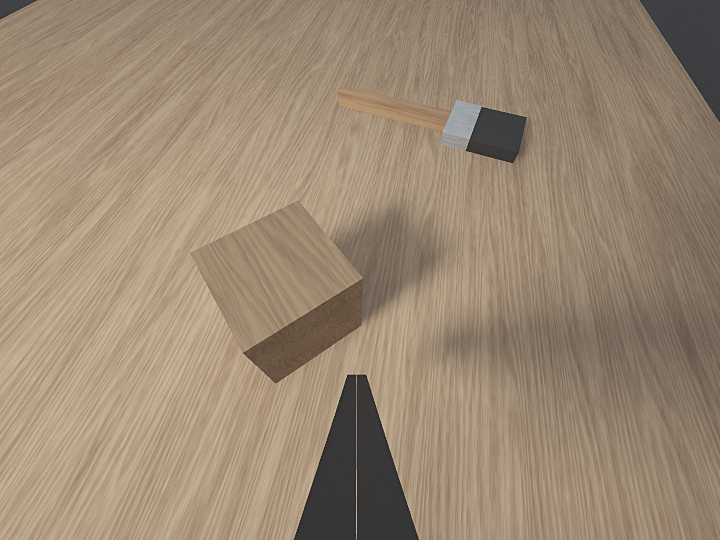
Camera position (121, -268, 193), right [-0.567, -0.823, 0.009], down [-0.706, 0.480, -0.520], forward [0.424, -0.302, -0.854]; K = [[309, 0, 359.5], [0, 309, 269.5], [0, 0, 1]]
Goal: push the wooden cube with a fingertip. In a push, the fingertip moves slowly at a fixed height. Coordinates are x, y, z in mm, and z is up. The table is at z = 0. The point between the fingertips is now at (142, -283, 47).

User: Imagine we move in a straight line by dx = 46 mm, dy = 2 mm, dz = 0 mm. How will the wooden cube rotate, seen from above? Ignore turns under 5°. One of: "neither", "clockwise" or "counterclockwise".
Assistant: neither

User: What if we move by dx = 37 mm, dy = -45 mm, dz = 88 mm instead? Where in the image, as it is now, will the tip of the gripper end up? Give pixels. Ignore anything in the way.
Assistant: (411, 139)

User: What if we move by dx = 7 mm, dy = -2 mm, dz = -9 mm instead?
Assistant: (351, 377)

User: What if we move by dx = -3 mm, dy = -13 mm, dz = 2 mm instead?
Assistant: (384, 377)

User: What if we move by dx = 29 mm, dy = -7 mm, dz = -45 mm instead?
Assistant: (340, 356)
